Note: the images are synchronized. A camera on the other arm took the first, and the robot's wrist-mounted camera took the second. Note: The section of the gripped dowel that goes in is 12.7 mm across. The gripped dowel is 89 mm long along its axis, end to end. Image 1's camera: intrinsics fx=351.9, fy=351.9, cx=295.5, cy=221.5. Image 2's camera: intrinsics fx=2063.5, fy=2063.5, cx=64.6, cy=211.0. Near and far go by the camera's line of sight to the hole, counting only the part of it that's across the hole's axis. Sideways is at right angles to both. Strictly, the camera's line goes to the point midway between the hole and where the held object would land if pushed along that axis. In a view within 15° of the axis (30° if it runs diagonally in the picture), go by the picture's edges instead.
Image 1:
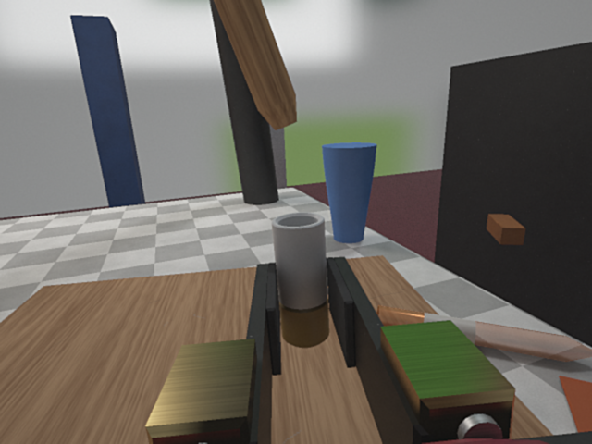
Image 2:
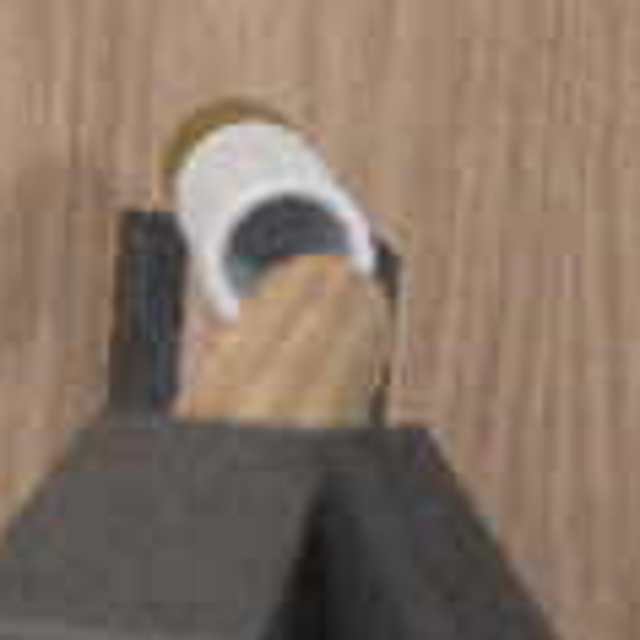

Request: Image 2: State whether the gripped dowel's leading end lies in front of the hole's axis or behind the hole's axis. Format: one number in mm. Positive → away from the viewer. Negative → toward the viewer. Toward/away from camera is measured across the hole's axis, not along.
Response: -4
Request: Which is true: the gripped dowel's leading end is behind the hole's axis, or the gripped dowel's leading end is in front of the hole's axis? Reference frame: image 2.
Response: In front
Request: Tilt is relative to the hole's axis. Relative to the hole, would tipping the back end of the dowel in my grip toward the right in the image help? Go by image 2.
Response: Yes
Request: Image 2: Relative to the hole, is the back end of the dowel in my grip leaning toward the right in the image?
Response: No
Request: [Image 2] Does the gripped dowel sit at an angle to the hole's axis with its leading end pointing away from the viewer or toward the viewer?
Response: Away
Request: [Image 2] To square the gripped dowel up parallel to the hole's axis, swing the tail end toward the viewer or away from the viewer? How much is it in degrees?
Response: Away, 10 degrees
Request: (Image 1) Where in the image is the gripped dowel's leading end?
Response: (286, 125)
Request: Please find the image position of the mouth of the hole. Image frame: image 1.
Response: (297, 219)
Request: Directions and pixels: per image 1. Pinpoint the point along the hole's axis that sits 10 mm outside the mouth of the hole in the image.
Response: (295, 189)
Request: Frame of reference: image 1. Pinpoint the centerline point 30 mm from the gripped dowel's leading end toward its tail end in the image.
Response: (247, 27)
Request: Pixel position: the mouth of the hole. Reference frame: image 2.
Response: (289, 261)
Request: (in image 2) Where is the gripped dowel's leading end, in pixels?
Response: (330, 303)
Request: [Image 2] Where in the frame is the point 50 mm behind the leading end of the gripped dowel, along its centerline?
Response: (232, 502)
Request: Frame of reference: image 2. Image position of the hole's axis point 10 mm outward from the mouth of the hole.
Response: (305, 288)
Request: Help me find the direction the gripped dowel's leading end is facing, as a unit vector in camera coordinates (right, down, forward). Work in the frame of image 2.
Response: [0.25, -0.22, 0.94]
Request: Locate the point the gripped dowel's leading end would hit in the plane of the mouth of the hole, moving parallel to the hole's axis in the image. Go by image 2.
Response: (278, 220)
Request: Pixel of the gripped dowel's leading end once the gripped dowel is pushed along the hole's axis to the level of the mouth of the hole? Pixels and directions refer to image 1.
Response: (292, 216)
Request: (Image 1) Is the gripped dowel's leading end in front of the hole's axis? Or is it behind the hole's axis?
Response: Behind
